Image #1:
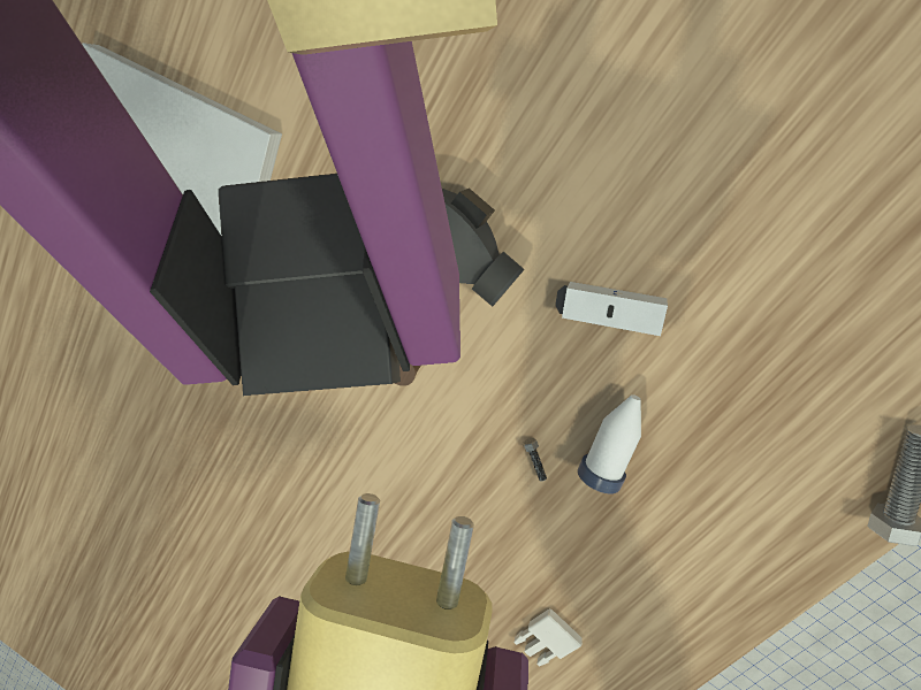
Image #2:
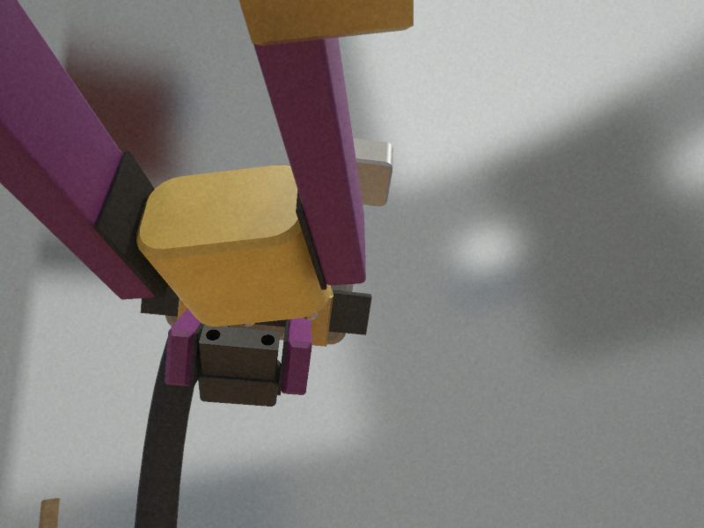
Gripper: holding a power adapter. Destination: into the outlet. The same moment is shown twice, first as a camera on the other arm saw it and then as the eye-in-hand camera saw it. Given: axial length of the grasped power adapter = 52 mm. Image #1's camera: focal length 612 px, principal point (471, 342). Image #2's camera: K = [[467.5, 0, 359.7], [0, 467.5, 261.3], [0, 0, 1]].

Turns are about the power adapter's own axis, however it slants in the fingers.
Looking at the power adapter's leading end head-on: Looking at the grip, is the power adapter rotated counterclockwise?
no
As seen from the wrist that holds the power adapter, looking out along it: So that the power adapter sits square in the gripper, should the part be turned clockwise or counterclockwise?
clockwise
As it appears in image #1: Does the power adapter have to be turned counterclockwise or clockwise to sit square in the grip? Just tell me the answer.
counterclockwise
